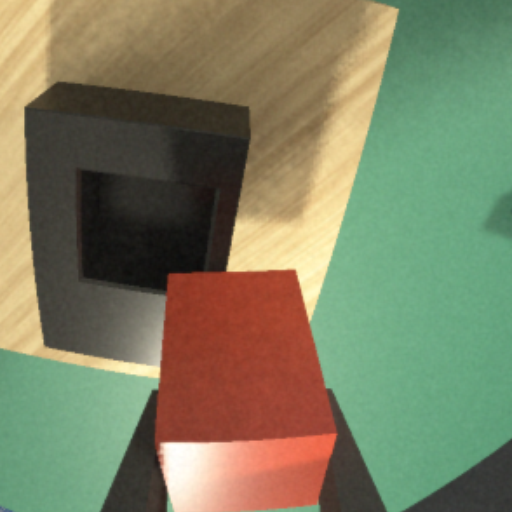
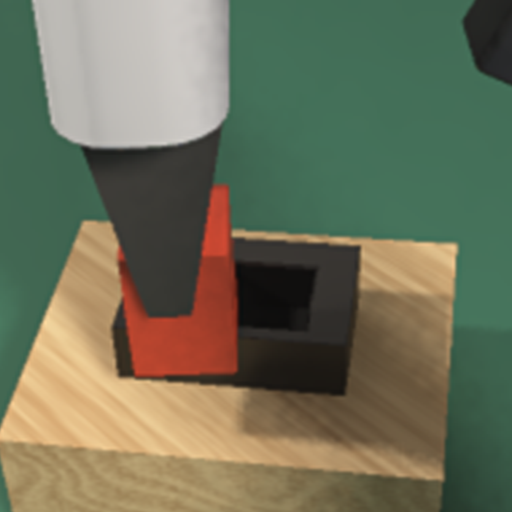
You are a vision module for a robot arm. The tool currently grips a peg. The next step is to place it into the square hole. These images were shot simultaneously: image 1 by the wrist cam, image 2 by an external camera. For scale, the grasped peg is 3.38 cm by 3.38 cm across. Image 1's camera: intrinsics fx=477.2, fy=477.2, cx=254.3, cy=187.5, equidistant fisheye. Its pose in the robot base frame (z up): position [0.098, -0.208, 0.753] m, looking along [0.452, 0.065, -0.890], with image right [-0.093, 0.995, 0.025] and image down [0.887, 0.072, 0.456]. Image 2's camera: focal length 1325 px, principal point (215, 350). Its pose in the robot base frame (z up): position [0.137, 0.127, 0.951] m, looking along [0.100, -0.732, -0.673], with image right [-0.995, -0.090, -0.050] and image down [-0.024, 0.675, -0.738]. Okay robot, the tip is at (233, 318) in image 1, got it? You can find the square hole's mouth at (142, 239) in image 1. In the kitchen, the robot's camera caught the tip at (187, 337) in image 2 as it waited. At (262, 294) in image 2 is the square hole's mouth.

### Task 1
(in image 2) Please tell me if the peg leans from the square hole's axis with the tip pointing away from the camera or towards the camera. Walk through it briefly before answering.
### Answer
If it were straight, the peg would be seen about 48° from end-on
It's seen about 45° from end-on
Its rear end leans 48 - 45 = 3° towards the camera, so its tip points away from the camera
So: Away
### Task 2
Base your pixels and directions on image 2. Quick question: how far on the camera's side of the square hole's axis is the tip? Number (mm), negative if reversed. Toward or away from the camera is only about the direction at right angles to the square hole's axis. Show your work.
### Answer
Image 2: tip at (187, 337), square hole at (262, 294)
Image 1: tip at (233, 318), square hole at (142, 239)
Let g be the gap along the axis, d the offset away from image 2's camera, and s the offset to the right in image 2
s ≈ -26.9 mm
In image 2 it looks -13.8 mm out along the axis: 0.77 g + 0.64 d + 0.02 s = -13.8
In image 1 it looks 31.0 mm across the axis (right is positive): -0.92 d - 0.4 s = 31.0
Solving: g = 1.1 mm, d = -22.0 mm
So: 22.0
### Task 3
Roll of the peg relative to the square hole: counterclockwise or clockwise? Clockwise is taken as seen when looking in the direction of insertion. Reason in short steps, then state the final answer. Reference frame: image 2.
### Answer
Across its tip, its midline runs from (137, 339) to (236, 336)
Matched to the square hole, that would run from (138, 334) to (236, 341)
So it's rolled about 9° counterclockwise
So: Counterclockwise
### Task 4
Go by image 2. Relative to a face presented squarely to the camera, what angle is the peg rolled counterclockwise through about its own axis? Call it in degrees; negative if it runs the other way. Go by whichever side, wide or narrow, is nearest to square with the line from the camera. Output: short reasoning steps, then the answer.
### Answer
Across its tip, its midline runs from (137, 339) to (236, 336)
Square to the camera, that would run from (137, 343) to (236, 332)
So it's rolled about 6° clockwise
So: -6
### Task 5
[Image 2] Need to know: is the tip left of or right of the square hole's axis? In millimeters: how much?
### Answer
Left, 26.9 mm
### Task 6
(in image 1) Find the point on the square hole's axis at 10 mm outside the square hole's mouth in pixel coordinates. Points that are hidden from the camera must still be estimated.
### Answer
(135, 261)
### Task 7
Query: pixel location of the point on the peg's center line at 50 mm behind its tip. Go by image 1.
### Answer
(245, 474)
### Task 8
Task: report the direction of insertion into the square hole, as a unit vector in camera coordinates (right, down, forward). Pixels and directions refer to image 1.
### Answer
[-0.02, -0.46, 0.89]
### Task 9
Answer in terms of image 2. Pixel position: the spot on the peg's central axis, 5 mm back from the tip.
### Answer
(185, 327)
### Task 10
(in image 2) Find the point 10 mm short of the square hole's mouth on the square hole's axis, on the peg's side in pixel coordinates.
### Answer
(261, 272)
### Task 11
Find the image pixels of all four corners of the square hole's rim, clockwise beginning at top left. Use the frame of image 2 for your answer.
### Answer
(222, 261), (316, 267), (305, 330), (206, 322)
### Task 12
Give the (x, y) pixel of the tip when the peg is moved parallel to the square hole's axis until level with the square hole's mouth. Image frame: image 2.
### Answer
(187, 341)
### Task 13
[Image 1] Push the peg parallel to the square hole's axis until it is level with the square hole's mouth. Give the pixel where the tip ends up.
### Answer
(233, 314)
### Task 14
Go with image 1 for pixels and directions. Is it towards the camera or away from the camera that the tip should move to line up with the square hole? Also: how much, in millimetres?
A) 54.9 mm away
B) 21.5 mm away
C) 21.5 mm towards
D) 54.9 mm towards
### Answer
C
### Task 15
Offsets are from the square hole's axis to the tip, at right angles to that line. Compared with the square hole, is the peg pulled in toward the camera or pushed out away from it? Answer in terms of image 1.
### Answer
Pushed out
